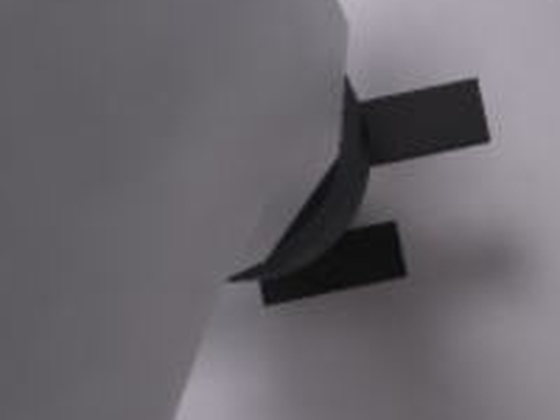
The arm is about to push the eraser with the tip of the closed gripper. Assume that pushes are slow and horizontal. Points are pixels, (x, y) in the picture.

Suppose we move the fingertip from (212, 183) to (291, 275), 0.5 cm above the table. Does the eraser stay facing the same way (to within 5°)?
No
